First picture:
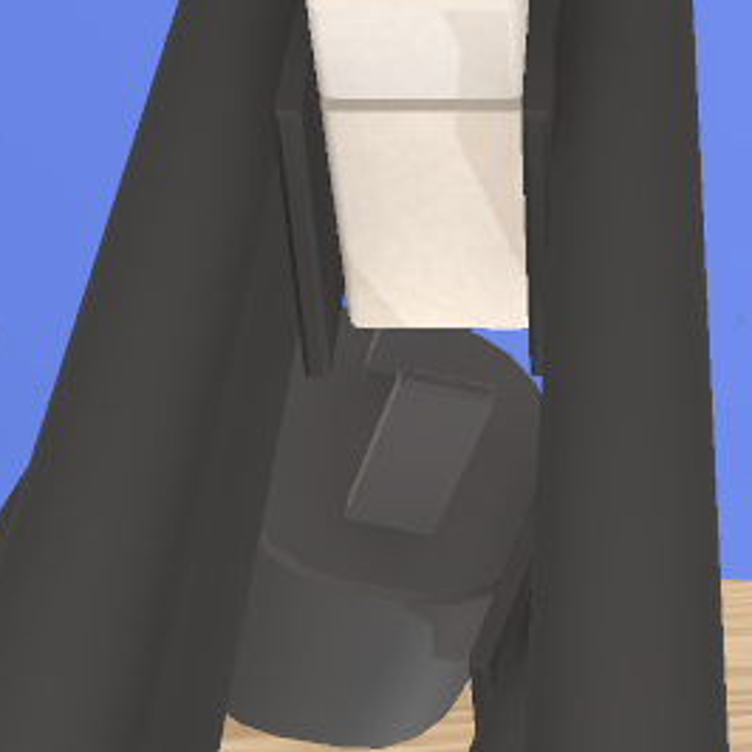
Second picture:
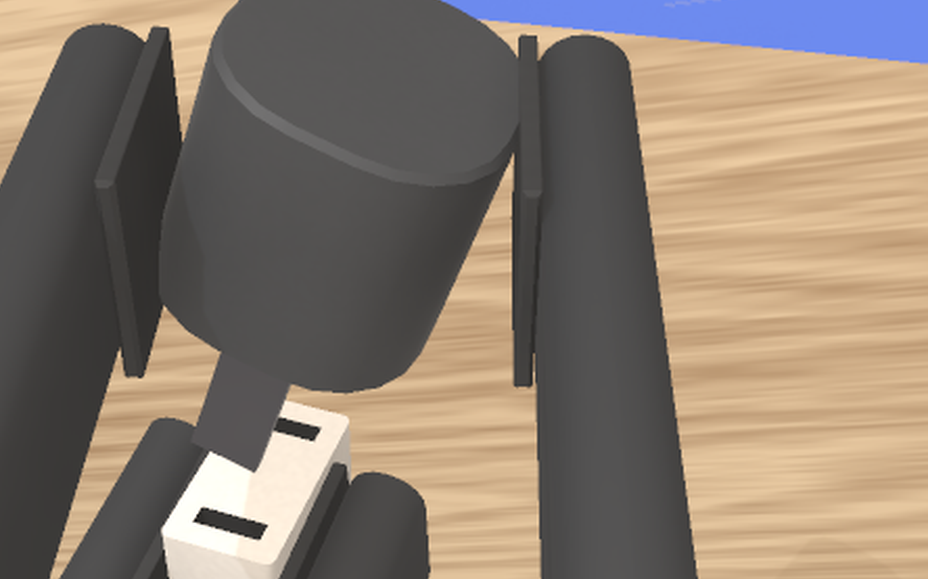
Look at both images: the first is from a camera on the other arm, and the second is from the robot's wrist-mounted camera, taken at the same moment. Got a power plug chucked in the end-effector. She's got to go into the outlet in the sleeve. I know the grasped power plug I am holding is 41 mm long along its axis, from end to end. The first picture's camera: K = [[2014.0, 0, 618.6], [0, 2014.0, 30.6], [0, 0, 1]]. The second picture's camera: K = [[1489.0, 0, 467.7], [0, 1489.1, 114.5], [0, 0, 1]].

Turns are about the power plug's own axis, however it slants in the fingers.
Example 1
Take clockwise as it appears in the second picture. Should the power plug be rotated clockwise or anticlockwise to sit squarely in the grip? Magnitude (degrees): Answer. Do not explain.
Anticlockwise, 16.5°
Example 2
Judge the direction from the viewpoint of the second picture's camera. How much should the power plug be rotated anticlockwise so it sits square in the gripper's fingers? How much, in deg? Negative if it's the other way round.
16.5
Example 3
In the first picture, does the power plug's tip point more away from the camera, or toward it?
Toward
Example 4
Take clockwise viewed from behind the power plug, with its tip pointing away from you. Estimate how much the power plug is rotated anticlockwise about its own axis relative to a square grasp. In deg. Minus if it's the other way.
-16.5
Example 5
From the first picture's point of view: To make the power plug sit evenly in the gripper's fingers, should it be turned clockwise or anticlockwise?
Clockwise
